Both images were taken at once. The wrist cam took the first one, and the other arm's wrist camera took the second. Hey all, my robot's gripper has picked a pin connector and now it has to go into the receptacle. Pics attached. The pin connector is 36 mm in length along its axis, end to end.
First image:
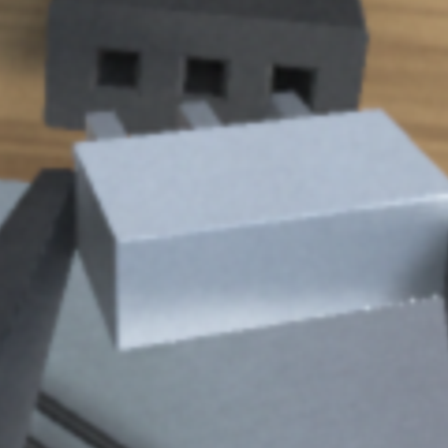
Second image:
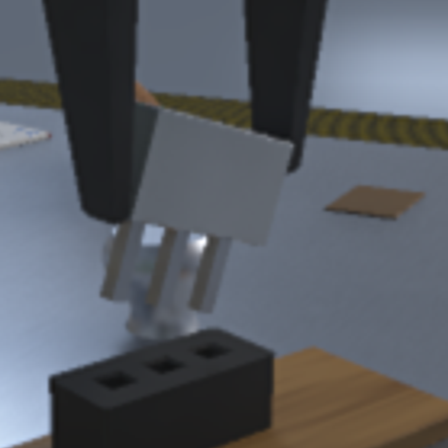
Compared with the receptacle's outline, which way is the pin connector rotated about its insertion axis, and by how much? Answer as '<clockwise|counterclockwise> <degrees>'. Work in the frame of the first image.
counterclockwise 3
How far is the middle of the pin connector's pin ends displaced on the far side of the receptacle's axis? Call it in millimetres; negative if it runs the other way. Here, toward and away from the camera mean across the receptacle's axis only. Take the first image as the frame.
-0.6
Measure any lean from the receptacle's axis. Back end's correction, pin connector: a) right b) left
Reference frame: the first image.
b
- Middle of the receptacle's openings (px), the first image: (203, 79)
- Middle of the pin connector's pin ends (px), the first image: (191, 115)
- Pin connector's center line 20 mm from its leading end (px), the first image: (241, 192)
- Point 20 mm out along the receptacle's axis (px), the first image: (197, 147)
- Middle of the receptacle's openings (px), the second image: (164, 364)
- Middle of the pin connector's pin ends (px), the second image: (157, 305)
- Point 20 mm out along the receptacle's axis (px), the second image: (164, 269)
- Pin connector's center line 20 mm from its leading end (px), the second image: (184, 205)
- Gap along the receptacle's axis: 12.6 mm
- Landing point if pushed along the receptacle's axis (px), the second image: (157, 365)
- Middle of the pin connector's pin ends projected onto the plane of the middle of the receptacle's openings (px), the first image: (195, 74)
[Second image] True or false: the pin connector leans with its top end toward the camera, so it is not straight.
False
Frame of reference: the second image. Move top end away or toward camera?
toward
